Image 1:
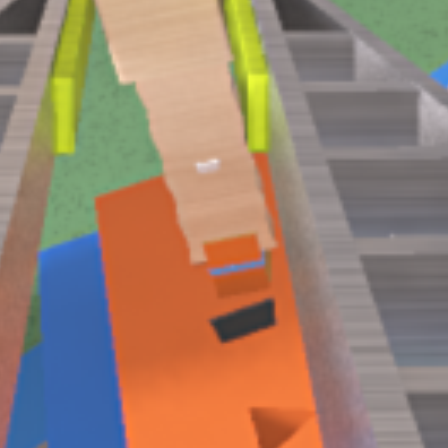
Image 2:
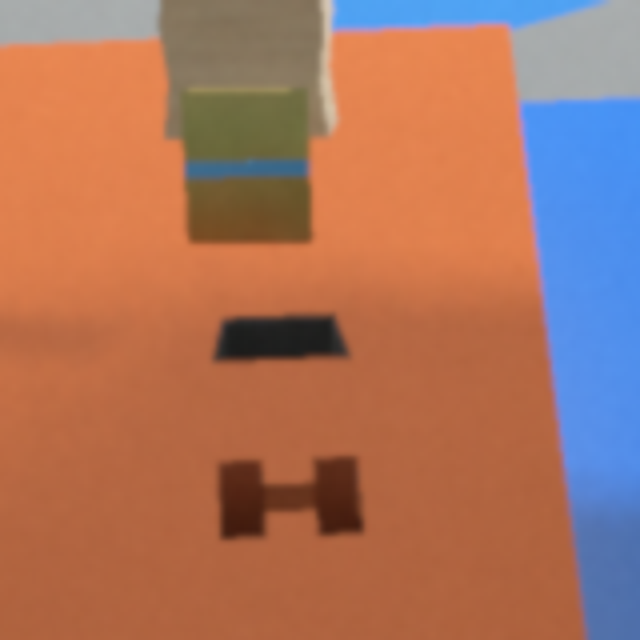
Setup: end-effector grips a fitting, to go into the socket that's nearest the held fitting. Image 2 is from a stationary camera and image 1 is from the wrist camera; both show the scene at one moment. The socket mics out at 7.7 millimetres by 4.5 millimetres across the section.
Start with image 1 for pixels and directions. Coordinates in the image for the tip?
x=243, y=278

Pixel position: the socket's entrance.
x=245, y=321

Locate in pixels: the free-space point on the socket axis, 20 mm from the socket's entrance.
x=199, y=174

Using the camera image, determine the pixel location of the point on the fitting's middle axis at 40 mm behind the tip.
x=166, y=14

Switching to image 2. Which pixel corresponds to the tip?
x=255, y=234

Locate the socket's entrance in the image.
x=279, y=337

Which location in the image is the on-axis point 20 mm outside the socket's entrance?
x=272, y=40

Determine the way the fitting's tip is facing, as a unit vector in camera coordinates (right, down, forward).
[0.06, 0.93, 0.37]

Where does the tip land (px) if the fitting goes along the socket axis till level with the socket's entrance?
x=257, y=326

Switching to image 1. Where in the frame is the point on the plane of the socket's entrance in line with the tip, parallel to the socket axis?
x=257, y=324

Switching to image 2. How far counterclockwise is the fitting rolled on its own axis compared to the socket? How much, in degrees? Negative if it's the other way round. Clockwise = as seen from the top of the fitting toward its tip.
-9

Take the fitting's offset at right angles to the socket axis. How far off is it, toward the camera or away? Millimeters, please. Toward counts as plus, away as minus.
-1.3 mm

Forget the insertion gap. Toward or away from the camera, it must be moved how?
Toward the camera

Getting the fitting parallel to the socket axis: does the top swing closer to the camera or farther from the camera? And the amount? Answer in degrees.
Closer, 15°
